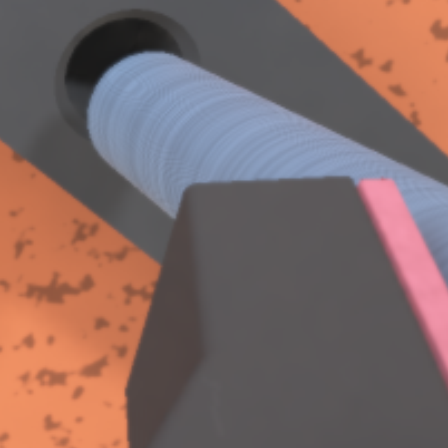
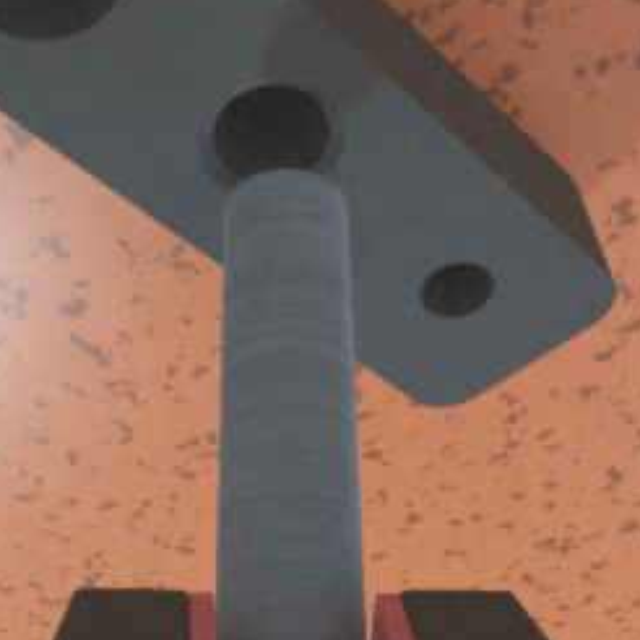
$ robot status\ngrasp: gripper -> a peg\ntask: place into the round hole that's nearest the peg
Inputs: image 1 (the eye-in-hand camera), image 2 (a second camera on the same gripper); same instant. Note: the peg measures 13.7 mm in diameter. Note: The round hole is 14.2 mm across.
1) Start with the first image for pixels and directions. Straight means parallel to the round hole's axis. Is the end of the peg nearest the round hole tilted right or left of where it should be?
left
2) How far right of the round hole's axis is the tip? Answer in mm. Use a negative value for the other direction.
-1
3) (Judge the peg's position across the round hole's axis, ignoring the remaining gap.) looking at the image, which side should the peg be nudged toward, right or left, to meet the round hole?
right
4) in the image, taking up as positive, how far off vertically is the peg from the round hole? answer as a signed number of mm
+1 mm
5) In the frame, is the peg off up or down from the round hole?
up
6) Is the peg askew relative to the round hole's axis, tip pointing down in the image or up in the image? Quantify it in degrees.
down, 11°
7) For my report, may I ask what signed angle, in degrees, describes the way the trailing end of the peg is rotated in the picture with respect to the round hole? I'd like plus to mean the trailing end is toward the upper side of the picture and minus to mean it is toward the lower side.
+11°
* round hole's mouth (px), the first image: [128, 79]
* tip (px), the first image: [150, 115]
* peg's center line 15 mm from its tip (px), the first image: [202, 149]
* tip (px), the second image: [285, 210]
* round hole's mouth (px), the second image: [271, 144]
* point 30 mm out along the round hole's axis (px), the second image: [290, 318]
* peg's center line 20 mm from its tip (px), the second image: [287, 359]
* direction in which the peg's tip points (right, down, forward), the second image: [0.05, -0.86, 0.51]
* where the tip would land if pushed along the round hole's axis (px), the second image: [278, 149]
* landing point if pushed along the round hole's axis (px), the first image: [121, 74]
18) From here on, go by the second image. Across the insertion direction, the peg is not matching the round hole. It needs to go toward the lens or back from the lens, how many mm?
Toward the lens, 1 mm.
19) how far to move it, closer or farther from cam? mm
closer, 1 mm
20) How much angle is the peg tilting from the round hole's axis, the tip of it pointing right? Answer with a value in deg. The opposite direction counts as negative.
+4
